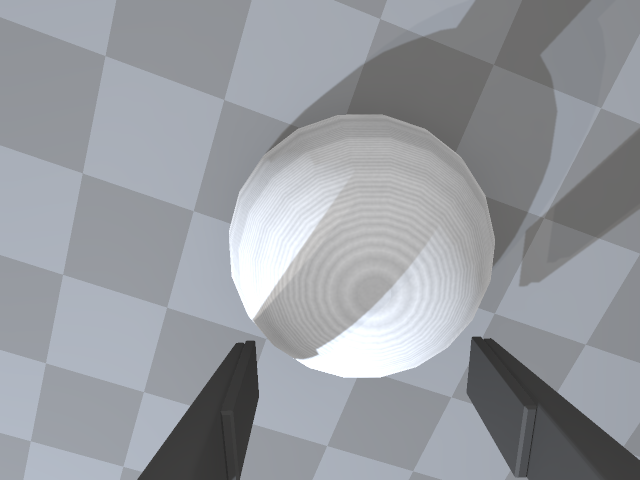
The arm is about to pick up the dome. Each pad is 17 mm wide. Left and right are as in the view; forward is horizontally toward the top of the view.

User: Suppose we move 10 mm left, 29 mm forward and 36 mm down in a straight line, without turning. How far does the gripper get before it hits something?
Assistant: About 4 mm
